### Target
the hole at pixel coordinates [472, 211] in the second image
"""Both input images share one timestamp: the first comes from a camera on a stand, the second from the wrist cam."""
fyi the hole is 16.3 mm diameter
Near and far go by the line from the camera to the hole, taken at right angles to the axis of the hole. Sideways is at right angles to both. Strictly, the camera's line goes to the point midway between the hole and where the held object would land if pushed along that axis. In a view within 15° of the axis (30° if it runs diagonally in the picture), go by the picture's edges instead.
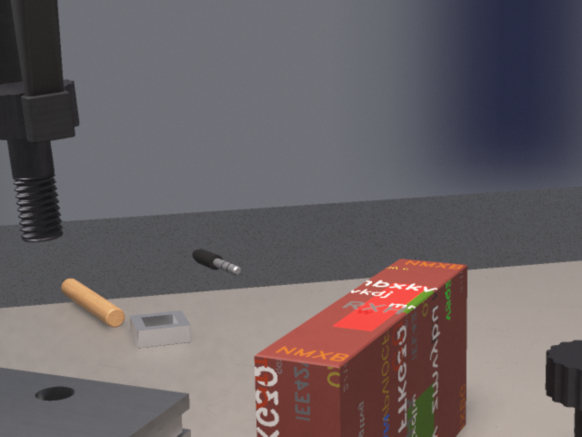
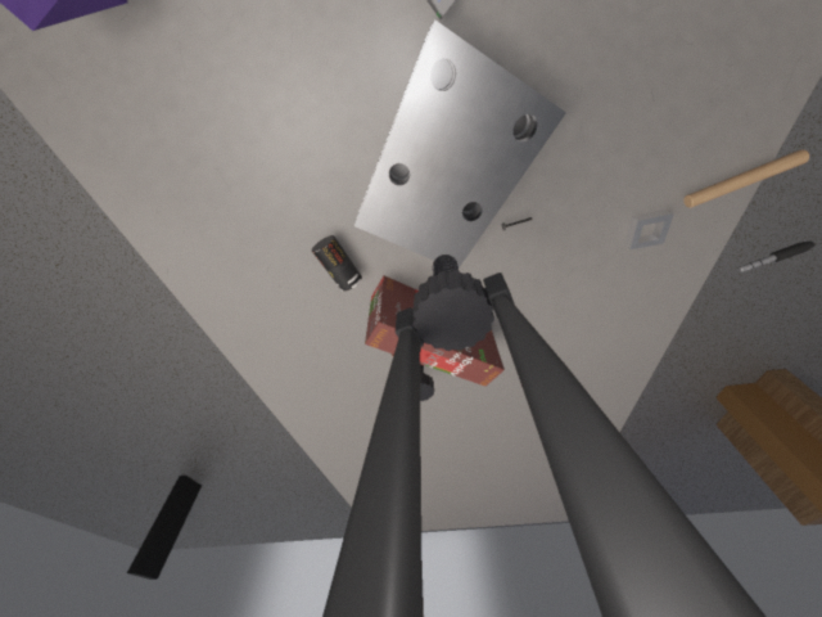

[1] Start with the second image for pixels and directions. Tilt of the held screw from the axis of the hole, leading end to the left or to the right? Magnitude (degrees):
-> right, 1°
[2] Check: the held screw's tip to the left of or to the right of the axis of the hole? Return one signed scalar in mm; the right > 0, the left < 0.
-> -29.0
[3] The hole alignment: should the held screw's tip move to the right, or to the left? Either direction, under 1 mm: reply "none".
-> right
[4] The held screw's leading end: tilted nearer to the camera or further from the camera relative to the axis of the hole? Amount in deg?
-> further, 4°
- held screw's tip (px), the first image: (42, 237)
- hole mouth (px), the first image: (55, 393)
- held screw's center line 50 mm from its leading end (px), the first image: (23, 105)
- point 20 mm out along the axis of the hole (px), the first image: (51, 347)
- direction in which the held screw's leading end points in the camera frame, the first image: [0.08, 0.96, 0.25]
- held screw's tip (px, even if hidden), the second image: (444, 265)
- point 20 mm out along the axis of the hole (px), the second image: (476, 222)
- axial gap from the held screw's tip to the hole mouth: 73.3 mm
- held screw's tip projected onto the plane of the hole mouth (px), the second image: (435, 217)
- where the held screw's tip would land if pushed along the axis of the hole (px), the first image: (56, 420)
